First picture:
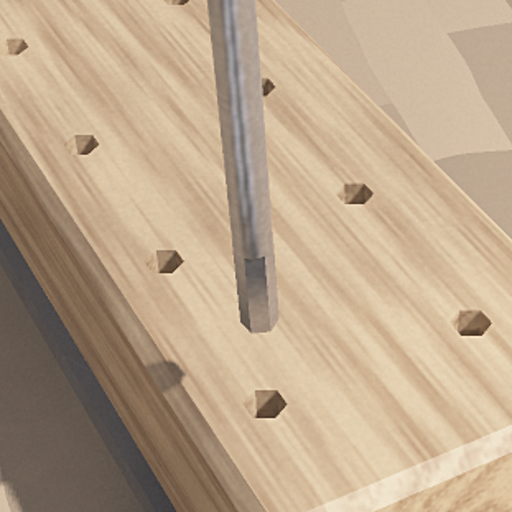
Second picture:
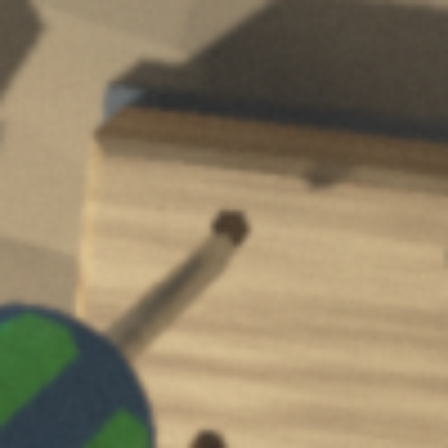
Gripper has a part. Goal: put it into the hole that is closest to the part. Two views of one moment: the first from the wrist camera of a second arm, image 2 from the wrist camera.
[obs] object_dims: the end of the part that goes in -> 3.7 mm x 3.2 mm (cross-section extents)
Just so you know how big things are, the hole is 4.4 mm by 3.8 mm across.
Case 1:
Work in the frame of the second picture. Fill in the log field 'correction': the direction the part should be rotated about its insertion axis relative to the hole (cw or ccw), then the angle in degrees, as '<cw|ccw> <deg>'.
cw 7
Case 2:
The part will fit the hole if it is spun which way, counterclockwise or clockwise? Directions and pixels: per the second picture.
clockwise
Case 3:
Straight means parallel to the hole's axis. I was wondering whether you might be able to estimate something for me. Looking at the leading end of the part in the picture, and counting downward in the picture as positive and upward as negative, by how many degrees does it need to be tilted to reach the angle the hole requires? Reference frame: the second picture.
-3°
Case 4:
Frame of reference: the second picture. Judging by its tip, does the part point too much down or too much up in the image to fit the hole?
down
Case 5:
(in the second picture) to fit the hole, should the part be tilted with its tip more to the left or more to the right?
left
